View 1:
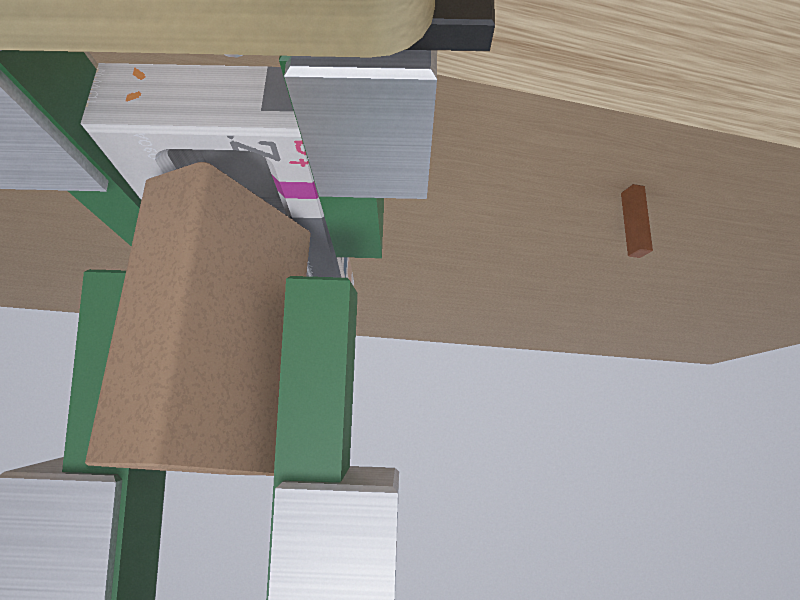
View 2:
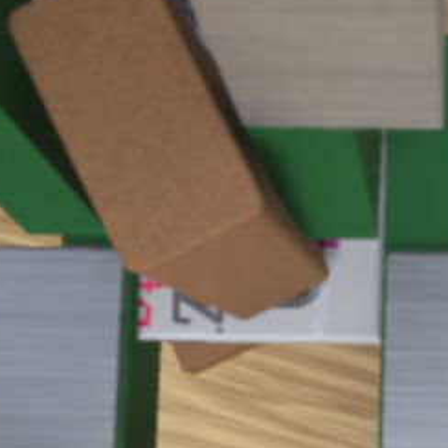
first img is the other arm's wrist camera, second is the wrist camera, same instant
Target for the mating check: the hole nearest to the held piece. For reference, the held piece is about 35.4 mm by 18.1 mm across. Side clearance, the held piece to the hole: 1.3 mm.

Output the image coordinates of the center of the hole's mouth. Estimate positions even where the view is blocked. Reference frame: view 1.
[236, 205]
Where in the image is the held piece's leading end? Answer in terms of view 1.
[235, 208]
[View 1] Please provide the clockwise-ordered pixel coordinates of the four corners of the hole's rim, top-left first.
[160, 154], [261, 156], [294, 243], [217, 241]
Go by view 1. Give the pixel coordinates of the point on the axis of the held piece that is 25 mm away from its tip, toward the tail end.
[219, 313]
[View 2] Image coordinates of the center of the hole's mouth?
[255, 189]
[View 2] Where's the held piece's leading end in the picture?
[242, 210]
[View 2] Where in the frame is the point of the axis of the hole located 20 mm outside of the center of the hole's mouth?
[227, 166]
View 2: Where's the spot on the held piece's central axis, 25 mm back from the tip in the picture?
[204, 175]
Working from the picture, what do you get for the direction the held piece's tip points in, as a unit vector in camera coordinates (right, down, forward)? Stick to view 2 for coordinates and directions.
[0.00, 0.08, 1.00]
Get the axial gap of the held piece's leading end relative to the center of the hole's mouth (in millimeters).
3.6
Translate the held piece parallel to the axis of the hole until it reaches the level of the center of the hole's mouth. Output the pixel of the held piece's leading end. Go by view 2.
[246, 214]
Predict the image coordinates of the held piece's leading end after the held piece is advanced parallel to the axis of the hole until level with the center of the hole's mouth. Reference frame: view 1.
[237, 195]
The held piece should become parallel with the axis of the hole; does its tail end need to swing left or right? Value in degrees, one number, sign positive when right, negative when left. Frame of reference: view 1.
0
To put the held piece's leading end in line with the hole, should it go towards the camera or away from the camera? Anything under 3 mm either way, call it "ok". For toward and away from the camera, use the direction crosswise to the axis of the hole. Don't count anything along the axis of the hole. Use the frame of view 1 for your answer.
away
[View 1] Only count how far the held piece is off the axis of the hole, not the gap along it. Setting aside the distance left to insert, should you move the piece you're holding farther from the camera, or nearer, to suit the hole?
Farther
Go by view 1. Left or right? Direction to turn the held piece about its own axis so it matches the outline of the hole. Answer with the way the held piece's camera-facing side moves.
right
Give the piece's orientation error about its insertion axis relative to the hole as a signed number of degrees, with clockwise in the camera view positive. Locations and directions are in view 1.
-28°
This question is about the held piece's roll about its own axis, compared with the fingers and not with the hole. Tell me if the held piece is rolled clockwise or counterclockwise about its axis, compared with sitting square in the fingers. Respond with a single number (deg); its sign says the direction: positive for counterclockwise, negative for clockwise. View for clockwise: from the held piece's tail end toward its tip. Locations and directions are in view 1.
28
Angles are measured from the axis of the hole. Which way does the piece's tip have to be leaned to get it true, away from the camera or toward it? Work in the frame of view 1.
Away
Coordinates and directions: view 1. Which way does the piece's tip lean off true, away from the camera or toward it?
Toward
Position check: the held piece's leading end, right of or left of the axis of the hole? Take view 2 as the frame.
left
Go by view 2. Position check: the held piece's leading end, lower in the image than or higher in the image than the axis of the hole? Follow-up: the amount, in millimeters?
4.3 mm lower
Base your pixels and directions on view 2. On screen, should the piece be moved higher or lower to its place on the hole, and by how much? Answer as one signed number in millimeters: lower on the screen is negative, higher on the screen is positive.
+4.3 mm
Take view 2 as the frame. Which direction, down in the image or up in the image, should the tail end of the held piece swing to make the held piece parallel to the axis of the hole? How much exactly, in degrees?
3 degrees down
